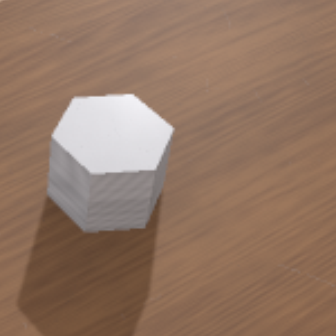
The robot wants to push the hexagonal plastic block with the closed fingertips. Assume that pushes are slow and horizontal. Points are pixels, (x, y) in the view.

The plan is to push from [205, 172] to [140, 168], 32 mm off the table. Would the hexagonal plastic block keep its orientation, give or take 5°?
No
